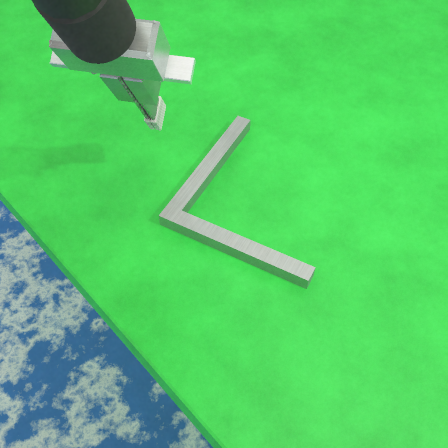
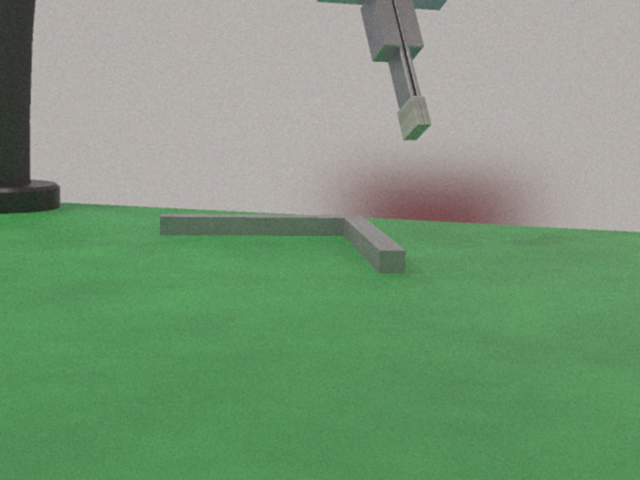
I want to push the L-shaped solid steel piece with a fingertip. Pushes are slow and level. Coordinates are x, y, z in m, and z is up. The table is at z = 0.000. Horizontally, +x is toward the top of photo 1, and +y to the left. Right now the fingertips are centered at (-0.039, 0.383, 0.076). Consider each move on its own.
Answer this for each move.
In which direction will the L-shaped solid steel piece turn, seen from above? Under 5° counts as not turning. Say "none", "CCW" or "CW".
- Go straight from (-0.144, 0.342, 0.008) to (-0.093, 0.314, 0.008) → CCW
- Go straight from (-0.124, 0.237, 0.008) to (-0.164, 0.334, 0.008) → CW
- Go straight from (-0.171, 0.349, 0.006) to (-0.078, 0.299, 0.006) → CCW
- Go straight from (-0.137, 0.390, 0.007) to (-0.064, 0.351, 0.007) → CW
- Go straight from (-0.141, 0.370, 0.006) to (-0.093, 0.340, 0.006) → none
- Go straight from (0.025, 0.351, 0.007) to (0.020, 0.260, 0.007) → CW
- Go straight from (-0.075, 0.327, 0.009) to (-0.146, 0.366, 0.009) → none
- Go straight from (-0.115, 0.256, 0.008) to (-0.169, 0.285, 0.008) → CW
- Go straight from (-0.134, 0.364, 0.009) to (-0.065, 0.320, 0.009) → none
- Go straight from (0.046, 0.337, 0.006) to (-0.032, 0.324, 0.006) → CW
